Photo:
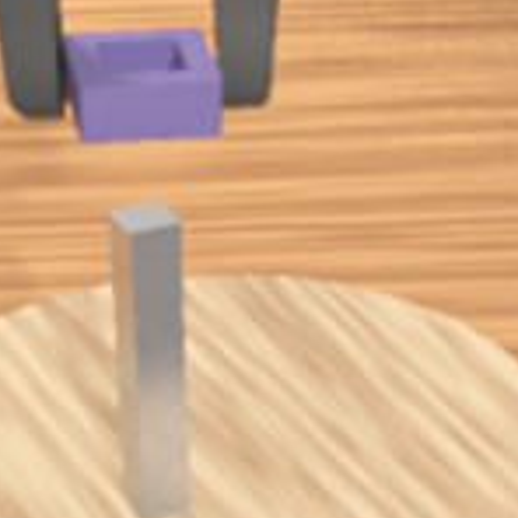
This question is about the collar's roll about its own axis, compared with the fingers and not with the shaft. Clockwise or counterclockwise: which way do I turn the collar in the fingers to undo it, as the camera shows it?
clockwise

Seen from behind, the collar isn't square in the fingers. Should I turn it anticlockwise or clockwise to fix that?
clockwise

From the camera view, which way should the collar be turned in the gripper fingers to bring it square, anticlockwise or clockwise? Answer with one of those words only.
clockwise

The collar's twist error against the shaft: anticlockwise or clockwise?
The twist error is clockwise.
